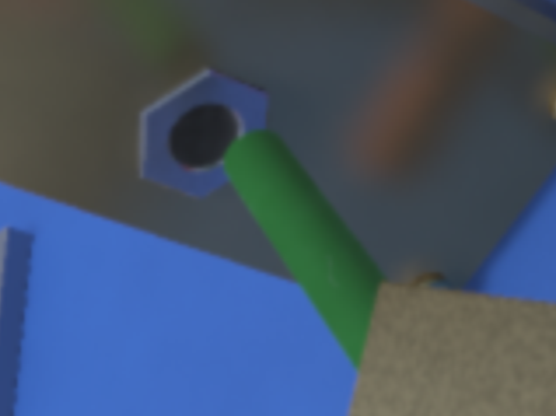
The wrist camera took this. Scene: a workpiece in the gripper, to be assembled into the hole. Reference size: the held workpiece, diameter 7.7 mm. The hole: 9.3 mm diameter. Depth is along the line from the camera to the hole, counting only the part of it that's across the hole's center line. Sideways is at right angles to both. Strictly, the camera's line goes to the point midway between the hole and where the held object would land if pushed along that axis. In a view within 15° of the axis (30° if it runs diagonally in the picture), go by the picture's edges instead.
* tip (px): (254, 157)
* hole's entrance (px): (205, 137)
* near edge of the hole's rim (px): (188, 113)
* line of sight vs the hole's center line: 38°
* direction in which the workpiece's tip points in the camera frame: [-0.24, -0.51, 0.82]
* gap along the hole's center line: 10.5 mm
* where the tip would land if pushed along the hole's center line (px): (222, 112)

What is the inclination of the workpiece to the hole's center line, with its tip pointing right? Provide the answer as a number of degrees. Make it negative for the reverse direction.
0

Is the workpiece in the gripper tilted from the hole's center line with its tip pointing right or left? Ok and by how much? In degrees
0°
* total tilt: 0°
